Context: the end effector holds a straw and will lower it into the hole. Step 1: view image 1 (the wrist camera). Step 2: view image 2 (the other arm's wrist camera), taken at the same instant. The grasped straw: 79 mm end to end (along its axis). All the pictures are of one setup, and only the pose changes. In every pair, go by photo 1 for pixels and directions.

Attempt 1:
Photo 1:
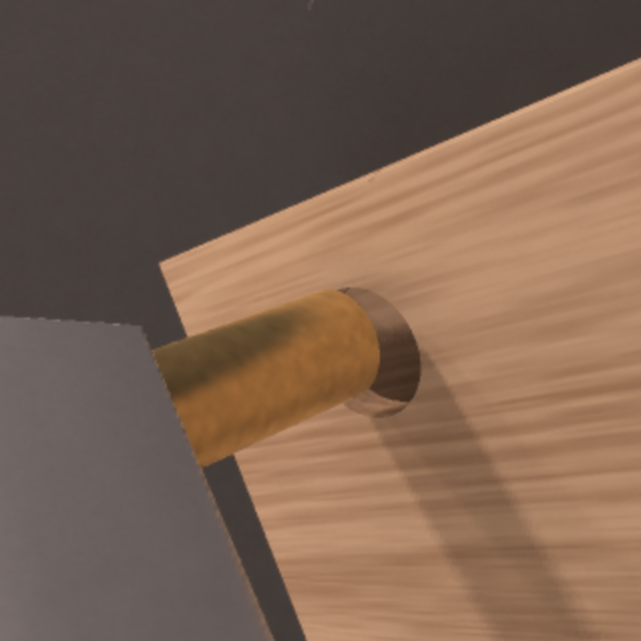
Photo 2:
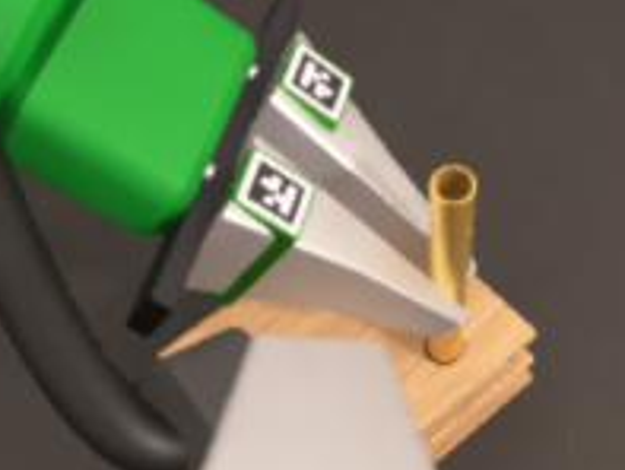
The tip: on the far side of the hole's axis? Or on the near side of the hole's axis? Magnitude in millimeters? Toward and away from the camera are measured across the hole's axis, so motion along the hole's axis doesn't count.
1.6 mm to the near side

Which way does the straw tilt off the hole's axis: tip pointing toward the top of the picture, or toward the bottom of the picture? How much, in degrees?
4 degrees down
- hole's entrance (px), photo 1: (363, 354)
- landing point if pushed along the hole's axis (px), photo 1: (364, 329)

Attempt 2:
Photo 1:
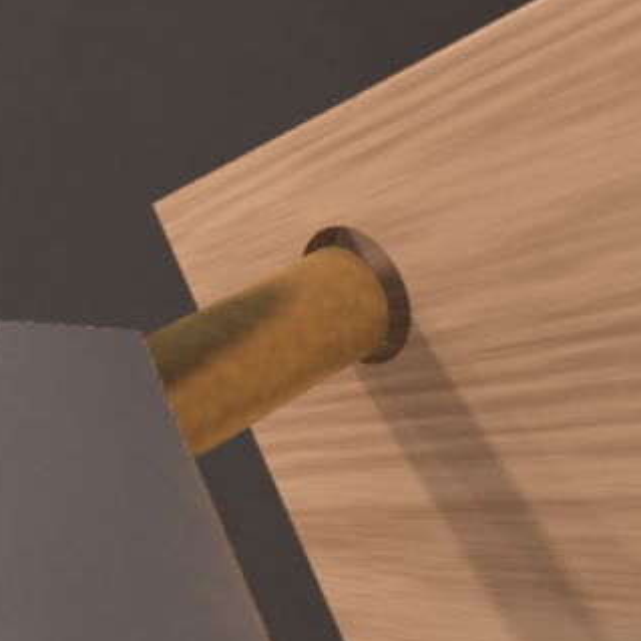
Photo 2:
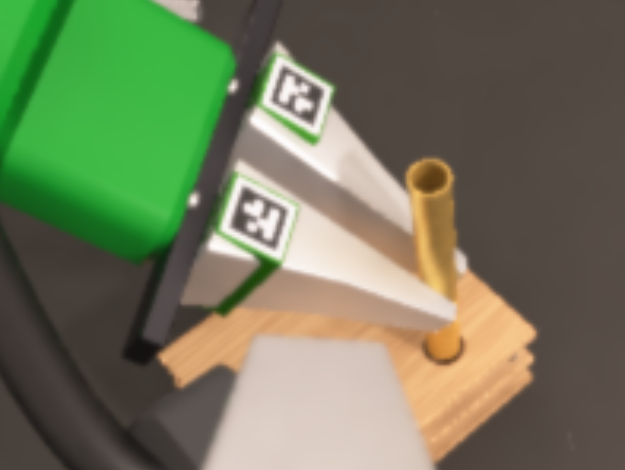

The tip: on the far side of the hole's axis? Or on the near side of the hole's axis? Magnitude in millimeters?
0.0 mm

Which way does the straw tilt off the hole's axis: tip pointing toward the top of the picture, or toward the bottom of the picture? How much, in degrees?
0 degrees
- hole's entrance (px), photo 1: (353, 297)
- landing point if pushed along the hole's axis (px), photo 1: (353, 297)

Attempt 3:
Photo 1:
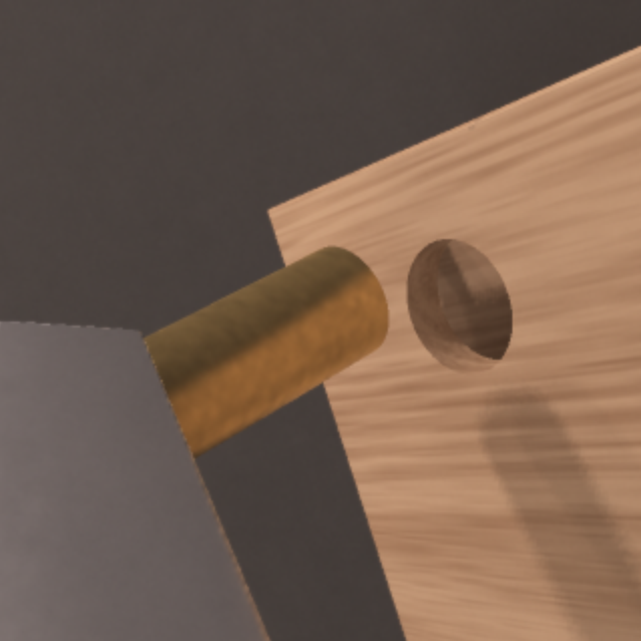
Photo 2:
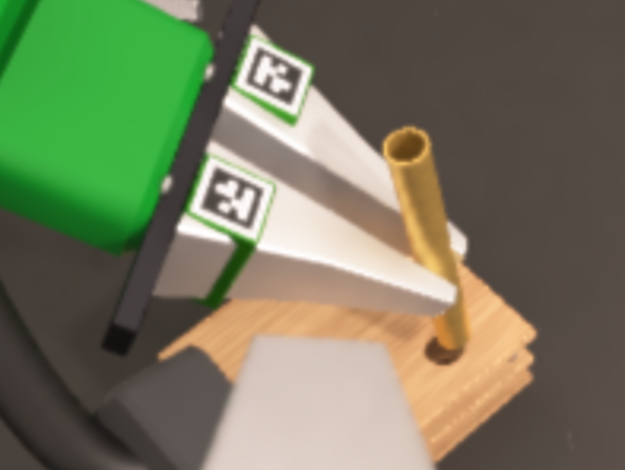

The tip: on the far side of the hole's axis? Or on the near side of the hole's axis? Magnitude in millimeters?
0.6 mm to the far side

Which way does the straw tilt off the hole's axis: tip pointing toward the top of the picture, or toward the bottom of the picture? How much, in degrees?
6 degrees up
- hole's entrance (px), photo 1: (456, 308)
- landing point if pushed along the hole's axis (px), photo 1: (436, 266)
